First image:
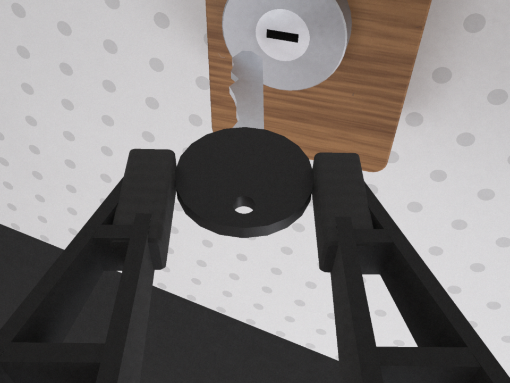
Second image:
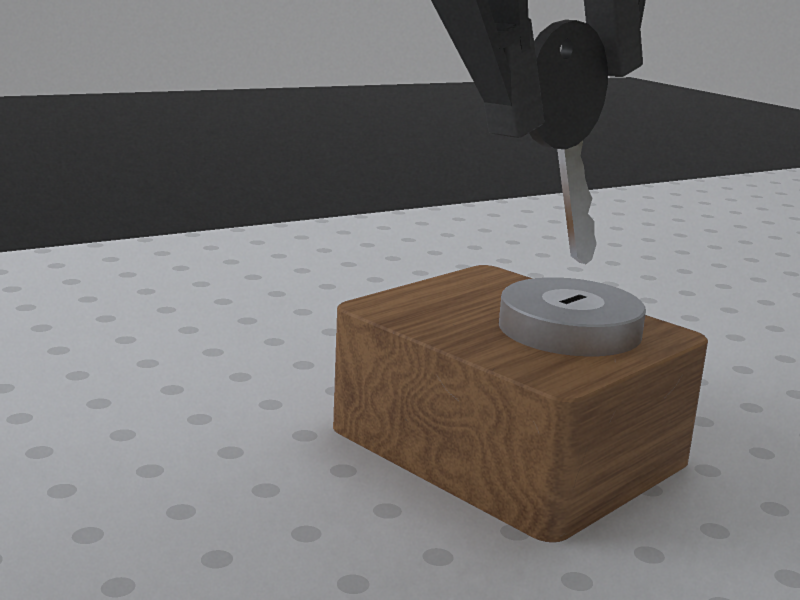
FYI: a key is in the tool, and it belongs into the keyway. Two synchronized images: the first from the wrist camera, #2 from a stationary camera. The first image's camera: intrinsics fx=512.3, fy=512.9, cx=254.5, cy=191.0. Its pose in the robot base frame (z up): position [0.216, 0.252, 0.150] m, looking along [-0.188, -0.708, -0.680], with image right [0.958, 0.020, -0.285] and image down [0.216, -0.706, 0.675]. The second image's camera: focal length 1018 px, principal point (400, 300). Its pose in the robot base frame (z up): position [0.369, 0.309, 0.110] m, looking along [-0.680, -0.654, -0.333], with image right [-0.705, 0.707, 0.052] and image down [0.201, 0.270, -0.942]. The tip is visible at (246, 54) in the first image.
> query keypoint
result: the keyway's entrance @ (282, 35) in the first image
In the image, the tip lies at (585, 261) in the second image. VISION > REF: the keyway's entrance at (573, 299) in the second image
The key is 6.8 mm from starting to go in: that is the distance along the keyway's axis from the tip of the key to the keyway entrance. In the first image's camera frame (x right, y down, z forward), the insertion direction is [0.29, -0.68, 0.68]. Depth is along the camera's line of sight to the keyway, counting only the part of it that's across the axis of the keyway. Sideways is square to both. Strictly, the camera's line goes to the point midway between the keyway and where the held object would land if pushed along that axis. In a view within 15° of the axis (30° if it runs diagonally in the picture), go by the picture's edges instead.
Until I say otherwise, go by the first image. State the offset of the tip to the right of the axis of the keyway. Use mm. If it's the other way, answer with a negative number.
-5.3

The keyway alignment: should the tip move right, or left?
Right

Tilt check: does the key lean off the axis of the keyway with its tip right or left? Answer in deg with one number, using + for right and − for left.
-16

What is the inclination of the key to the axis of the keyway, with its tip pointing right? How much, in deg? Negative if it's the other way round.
-16

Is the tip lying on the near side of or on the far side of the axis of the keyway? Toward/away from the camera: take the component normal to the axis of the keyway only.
Far side

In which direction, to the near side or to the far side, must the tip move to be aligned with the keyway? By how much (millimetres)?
5.2 mm to the near side
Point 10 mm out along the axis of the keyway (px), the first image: (271, 56)
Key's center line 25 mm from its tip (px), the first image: (245, 122)
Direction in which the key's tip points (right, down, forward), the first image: [0.00, -0.74, 0.67]
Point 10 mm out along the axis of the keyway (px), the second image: (578, 255)
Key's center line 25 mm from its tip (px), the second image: (573, 157)
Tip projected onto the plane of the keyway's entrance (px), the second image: (582, 290)
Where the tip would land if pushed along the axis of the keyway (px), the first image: (254, 40)

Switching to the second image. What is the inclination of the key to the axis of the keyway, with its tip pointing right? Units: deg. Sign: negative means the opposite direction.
12

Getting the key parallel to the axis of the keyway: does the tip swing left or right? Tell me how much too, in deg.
12° left
